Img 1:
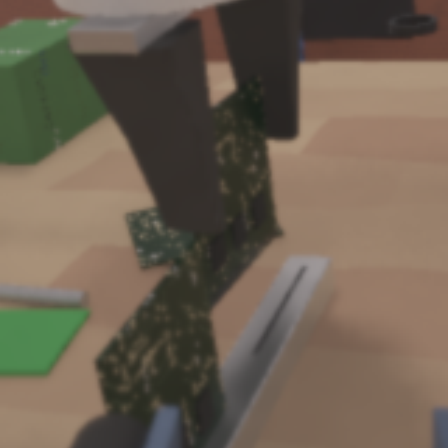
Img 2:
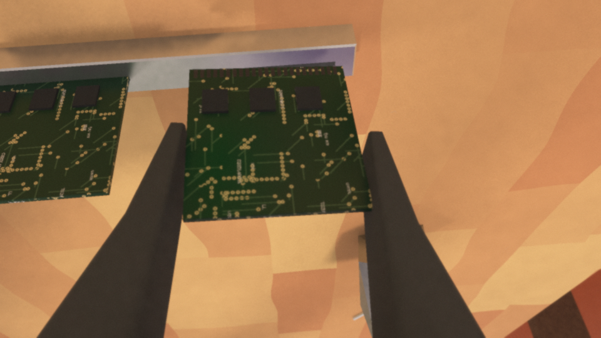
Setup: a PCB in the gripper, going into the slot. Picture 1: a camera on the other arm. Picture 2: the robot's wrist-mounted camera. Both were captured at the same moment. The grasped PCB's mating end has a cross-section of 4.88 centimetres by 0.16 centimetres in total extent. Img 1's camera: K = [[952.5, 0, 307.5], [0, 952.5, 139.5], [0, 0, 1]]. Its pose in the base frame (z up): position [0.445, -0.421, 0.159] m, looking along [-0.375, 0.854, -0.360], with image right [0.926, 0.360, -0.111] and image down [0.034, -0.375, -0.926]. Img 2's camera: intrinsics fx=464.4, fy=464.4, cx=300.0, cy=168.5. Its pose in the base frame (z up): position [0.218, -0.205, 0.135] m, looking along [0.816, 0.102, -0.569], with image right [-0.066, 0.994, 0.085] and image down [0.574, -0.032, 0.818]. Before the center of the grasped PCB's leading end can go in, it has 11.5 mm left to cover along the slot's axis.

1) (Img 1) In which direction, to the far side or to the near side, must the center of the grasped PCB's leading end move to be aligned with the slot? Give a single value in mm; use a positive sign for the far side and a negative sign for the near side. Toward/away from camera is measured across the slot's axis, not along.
-4.7

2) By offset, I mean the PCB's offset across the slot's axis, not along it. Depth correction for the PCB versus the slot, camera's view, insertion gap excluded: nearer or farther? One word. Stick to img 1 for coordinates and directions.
nearer
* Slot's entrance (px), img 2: (266, 68)
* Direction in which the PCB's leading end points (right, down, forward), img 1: [0.10, 0.93, 0.35]
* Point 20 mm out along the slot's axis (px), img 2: (268, 110)

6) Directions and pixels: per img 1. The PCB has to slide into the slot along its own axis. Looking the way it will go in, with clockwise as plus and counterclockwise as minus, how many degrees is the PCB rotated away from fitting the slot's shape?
+5°

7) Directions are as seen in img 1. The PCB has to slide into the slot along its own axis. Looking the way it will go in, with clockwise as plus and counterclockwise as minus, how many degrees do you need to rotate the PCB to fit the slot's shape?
-5°
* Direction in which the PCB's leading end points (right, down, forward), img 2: [-0.10, -0.82, 0.56]
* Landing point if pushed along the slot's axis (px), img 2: (265, 45)
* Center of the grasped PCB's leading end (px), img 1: (244, 270)
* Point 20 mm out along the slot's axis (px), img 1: (273, 247)
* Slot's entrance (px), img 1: (281, 306)
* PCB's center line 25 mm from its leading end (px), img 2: (272, 129)

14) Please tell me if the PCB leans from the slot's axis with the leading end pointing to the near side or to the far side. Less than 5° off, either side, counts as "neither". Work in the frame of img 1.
neither

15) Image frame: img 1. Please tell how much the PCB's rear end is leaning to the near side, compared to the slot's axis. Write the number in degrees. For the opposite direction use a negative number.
-1
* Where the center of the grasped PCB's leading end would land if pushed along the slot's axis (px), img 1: (249, 303)
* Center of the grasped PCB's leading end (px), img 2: (267, 69)
